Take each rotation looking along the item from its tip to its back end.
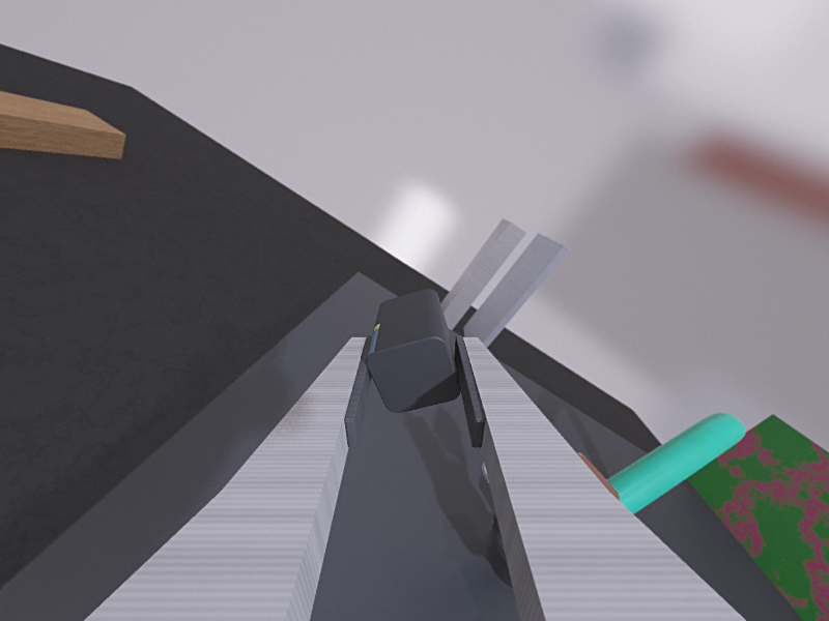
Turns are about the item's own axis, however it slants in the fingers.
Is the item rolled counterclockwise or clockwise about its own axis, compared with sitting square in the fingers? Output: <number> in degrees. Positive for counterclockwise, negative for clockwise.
-17
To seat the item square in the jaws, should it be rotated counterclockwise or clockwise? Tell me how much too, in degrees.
counterclockwise, 17°
